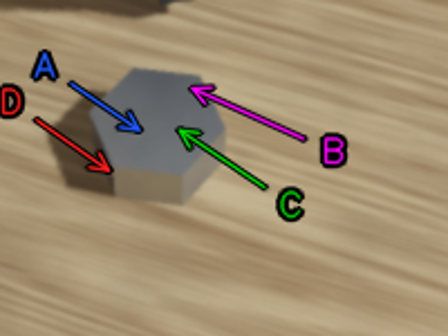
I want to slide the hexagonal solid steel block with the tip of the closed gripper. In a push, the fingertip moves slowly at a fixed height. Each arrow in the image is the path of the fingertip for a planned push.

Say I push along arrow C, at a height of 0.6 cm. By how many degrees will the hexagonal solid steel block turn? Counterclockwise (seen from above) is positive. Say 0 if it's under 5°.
39
